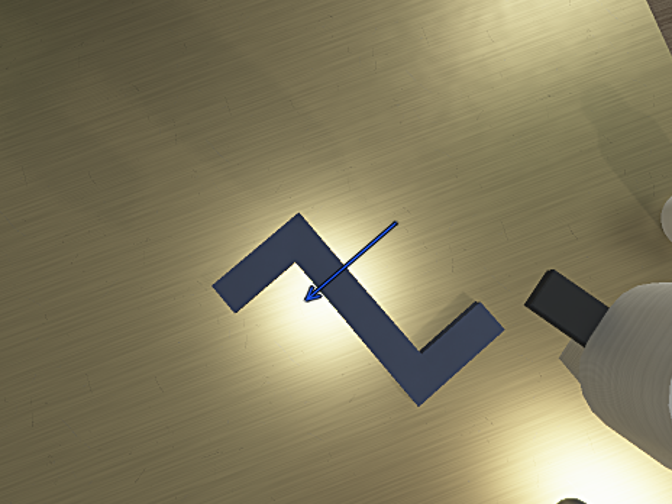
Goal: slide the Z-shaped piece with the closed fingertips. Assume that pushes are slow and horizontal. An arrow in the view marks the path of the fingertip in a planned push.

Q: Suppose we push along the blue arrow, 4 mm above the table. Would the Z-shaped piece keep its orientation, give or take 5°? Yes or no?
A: No
